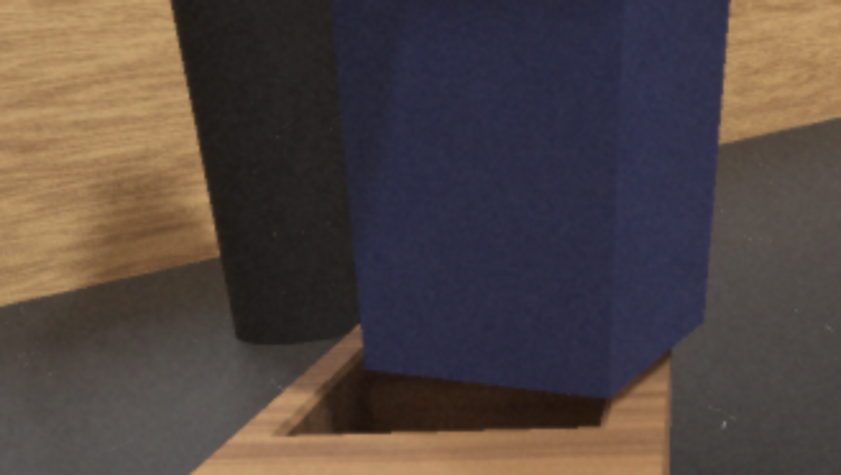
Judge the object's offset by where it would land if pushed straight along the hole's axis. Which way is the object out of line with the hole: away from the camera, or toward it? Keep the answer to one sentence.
It is out of line away from the camera.
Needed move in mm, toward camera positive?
4.4 mm
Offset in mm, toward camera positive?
-4.4 mm
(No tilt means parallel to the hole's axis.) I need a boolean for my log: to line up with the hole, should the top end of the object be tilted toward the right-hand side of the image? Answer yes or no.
no
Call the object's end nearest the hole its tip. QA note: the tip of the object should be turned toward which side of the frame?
Right
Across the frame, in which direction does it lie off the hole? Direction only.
right
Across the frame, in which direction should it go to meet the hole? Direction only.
left
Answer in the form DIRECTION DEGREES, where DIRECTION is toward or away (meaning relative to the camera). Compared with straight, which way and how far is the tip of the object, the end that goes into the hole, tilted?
away 2
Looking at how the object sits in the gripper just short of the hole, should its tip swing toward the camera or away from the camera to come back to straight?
Its tip should swing 2° toward the camera.
